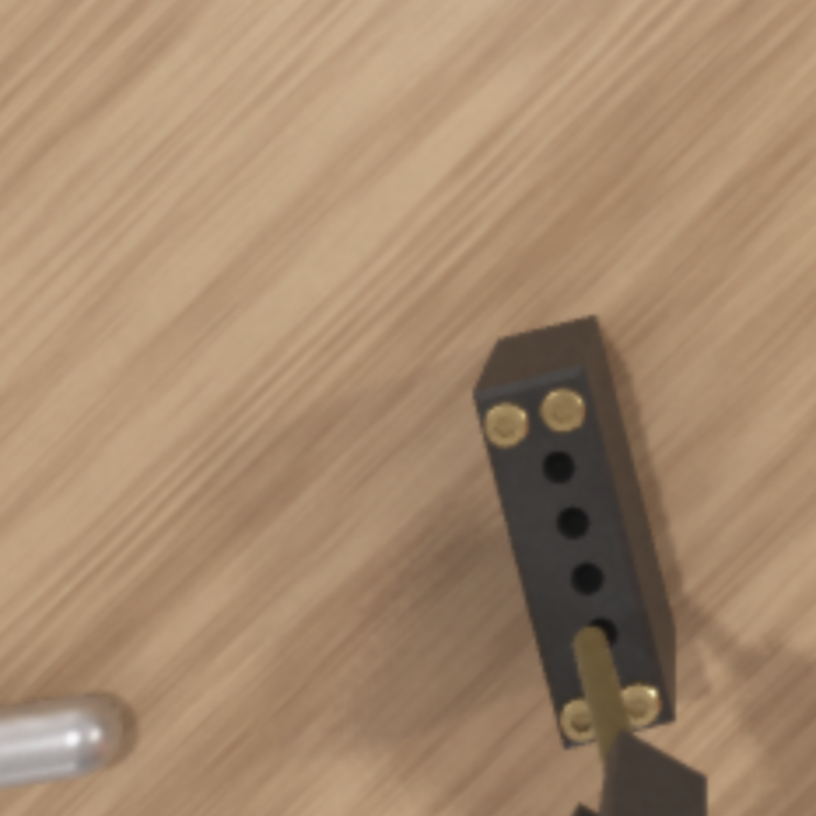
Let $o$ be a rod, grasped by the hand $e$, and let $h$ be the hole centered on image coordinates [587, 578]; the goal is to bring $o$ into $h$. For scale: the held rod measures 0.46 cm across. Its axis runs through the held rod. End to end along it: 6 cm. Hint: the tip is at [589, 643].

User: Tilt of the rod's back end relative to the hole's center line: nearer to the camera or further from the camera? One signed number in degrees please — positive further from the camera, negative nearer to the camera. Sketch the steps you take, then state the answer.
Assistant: Tip at [589, 643]
20 mm back along its center line: [609, 717]
If it were straight, that would be at [578, 728]
The difference has a component of 12.6 px nearer to the camera
At about 7.98 px/mm, that's 12.6 / 7.98 = 1.6 mm
Its back end leans asin(1.6 / 20) = 5° that way, so its tip points further from the camera
=> -5
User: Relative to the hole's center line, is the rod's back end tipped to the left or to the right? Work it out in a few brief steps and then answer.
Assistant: Tip at [589, 643]
20 mm back along its center line: [609, 717]
If it were straight, that would be at [578, 728]
The difference has a component of 29.8 px to the right
At about 8.13 px/mm, that's 29.8 / 8.13 = 3.7 mm
Its back end leans asin(3.7 / 20) = 11° that way, so its tip points to the left
=> right
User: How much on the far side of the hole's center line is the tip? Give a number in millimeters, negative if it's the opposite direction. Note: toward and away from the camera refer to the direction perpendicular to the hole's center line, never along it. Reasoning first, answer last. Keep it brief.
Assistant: Tip at [589, 643], hole at [587, 578]
Gap along the axis ≈ 24.1 mm
Pushed straight in, it lands at [600, 562]
Its miss has a component of 17.9 px nearer to the camera
Scale that way ≈ 6.3 px/mm
Offset = 17.9 / 6.3 = 2.8 mm
=> -2.8
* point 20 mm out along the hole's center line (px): [577, 646]
